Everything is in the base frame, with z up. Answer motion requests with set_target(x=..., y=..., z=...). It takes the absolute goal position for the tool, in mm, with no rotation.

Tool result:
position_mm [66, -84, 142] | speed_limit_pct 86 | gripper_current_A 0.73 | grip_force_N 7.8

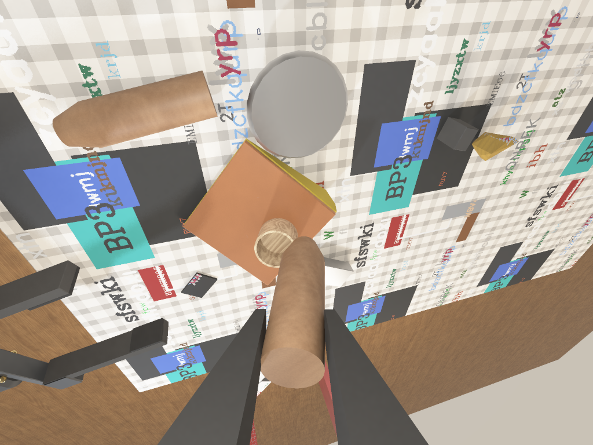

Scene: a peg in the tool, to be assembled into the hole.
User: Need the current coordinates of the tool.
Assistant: [66, -84, 142]

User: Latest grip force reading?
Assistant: 7.8 N
